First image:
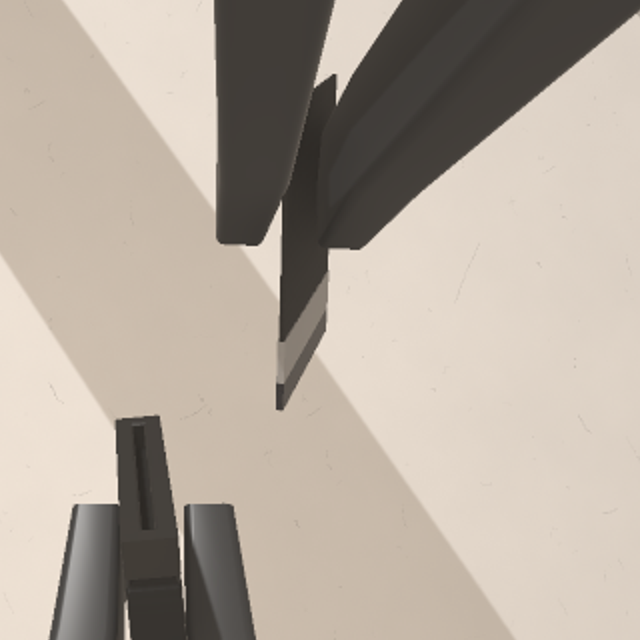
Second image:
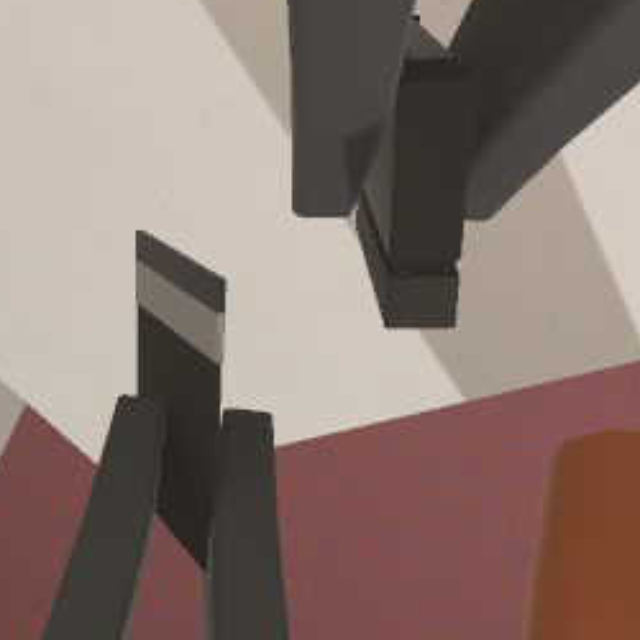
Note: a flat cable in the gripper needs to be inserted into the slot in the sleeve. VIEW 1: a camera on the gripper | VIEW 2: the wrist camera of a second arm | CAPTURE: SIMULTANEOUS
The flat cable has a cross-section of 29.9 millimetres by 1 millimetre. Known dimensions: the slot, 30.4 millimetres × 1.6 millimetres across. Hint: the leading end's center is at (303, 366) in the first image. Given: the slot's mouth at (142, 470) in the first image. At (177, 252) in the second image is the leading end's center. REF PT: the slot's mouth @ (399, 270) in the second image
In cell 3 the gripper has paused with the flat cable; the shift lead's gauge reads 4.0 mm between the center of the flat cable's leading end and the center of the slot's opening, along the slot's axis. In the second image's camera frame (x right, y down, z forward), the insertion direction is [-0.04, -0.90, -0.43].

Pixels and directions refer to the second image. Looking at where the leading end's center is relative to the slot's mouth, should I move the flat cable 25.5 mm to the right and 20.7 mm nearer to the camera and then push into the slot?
No. Tilt the flat cable's back end 4.3° further from the camera, pivoting on its leading end. Turn it 23.5° anticlockwise, as seen from its back end. Then make that move, and guide it straight in.
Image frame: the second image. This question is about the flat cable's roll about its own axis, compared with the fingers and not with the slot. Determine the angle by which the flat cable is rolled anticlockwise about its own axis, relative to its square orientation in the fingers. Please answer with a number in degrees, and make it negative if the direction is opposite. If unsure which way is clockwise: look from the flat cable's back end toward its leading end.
-22.6
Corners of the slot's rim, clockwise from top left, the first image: (132, 424), (143, 423), (155, 528), (141, 529)
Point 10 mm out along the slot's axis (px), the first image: (135, 398)
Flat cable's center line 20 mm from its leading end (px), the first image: (308, 234)
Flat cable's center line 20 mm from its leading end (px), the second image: (174, 402)
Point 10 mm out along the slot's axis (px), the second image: (394, 358)
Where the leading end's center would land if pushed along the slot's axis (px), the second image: (176, 221)
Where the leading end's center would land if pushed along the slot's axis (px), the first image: (303, 392)
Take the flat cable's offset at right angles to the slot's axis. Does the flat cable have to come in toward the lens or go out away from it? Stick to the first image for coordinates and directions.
in
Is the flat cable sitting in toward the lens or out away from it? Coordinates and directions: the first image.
out
